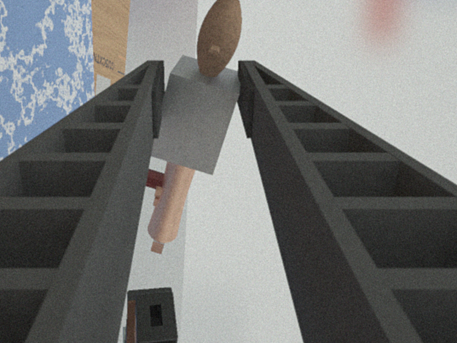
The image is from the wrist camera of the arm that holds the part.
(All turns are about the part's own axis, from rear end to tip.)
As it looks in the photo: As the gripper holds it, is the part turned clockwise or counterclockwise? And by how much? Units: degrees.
8 deg clockwise

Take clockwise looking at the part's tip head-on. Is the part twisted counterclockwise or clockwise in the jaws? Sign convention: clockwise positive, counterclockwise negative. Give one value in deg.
-8

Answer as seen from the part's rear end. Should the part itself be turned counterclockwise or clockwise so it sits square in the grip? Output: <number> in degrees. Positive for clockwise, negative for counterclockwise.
-8
